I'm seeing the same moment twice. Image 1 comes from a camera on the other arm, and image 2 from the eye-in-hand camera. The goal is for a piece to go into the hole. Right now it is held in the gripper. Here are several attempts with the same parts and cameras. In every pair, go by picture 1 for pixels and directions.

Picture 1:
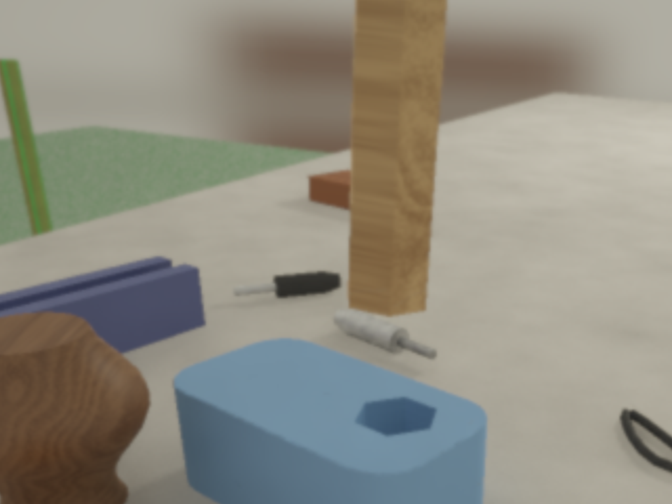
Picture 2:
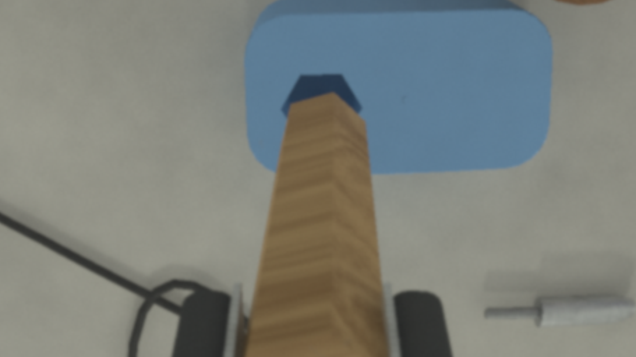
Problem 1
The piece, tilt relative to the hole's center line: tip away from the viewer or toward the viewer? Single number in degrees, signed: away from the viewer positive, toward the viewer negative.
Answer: -1
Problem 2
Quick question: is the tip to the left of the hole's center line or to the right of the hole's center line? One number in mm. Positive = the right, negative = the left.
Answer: -2
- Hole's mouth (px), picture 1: [396, 415]

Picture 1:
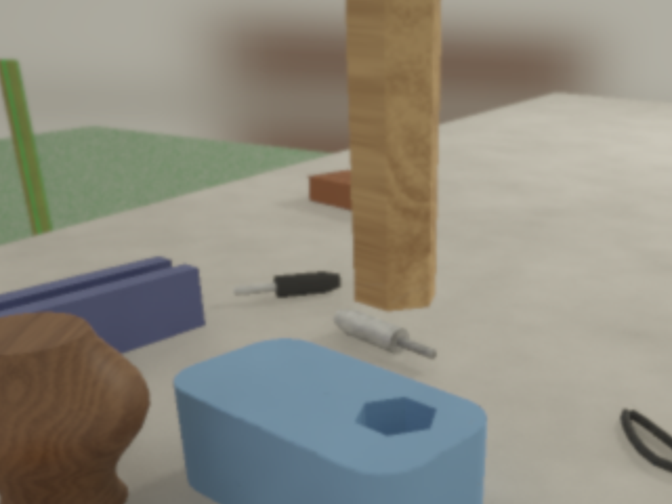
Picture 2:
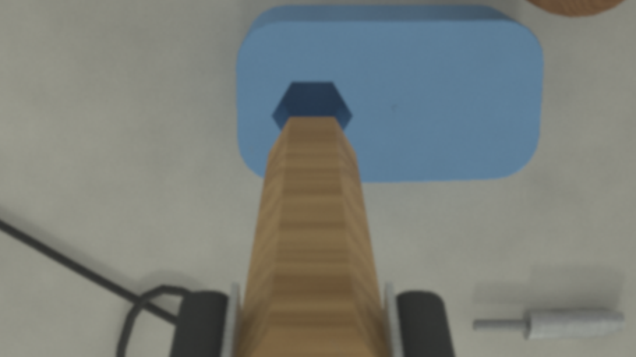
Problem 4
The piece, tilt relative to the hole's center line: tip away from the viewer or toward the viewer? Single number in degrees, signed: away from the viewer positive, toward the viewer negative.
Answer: 0
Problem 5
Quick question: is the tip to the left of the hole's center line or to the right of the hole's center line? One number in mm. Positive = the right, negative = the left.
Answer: 0
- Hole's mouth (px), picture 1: [396, 415]

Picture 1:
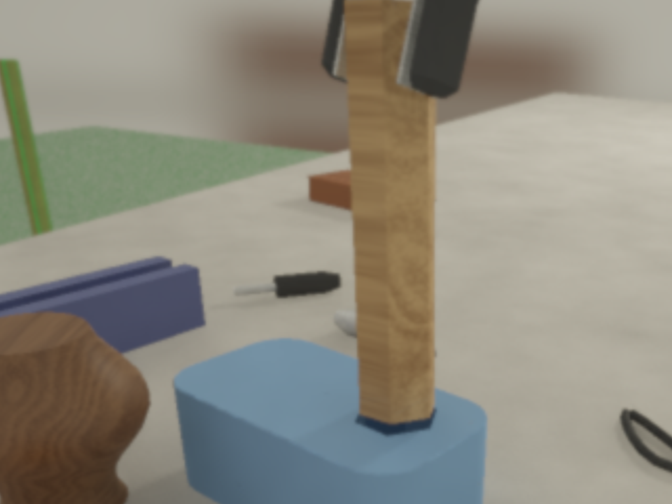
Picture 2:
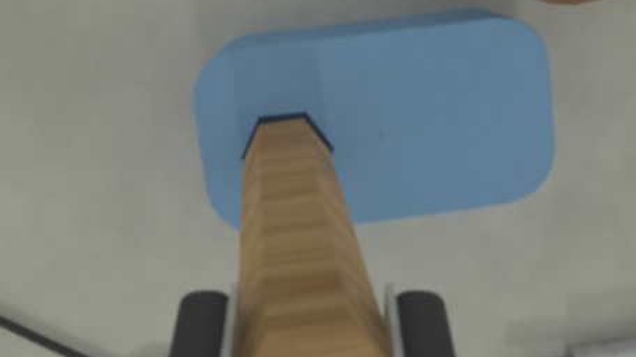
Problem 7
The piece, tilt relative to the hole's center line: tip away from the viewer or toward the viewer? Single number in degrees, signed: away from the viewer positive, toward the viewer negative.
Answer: -5
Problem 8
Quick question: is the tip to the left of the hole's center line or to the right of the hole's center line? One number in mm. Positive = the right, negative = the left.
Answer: 0
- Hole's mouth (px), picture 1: [396, 415]

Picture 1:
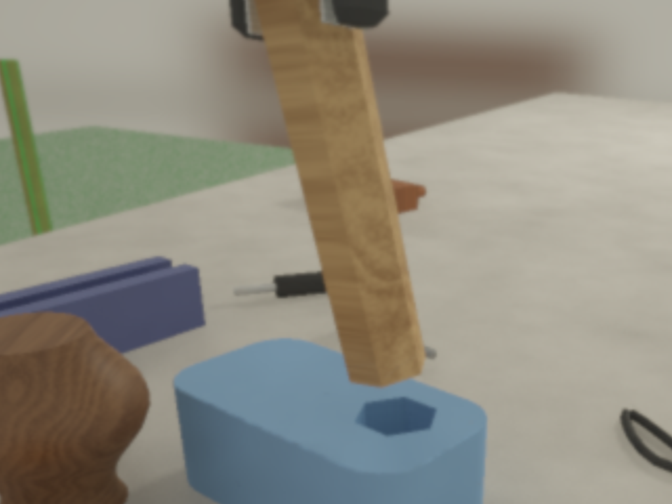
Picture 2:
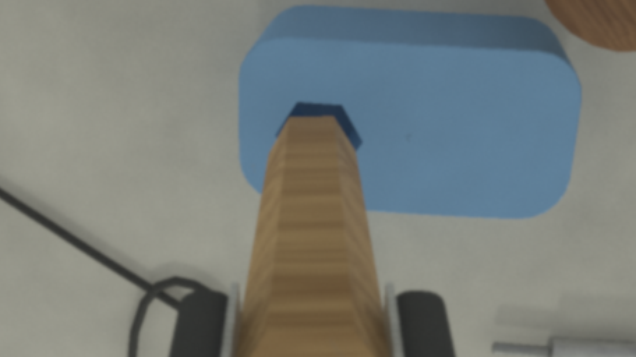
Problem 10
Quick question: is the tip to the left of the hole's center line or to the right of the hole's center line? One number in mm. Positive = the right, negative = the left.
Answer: -2
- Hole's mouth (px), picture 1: [396, 415]

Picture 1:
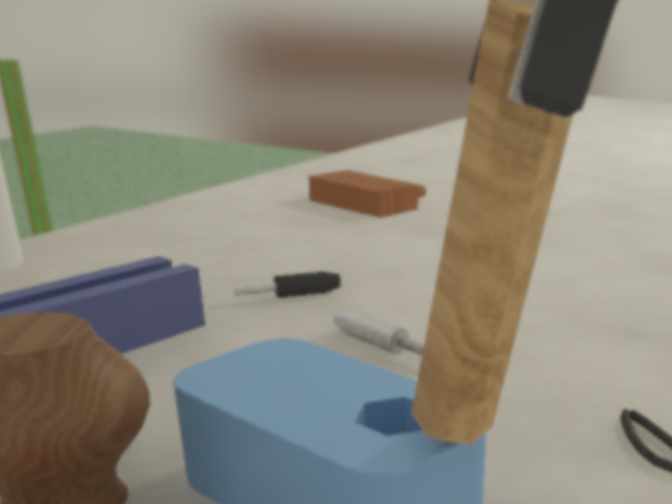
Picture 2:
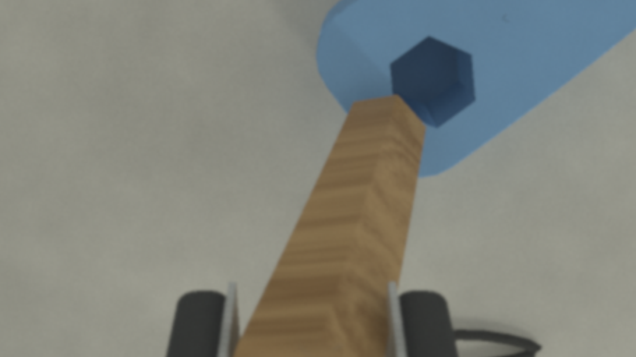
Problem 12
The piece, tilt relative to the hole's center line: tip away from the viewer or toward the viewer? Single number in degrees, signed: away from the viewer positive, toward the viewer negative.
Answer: 7
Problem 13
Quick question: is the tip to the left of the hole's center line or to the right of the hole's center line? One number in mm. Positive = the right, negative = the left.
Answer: 13
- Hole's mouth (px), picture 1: [396, 415]

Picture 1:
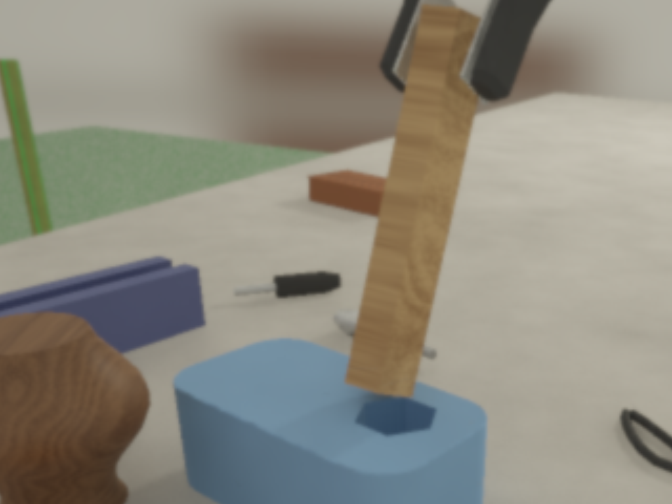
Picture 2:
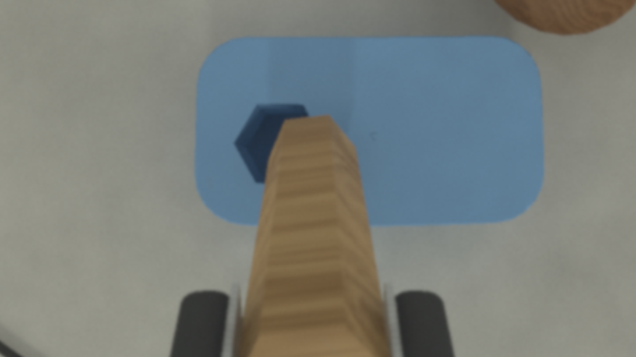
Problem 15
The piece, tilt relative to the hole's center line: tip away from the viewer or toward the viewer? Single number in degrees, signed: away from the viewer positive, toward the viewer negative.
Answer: -17
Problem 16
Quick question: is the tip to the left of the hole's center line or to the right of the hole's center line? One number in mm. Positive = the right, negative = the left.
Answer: -4
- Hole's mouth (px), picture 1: [396, 415]
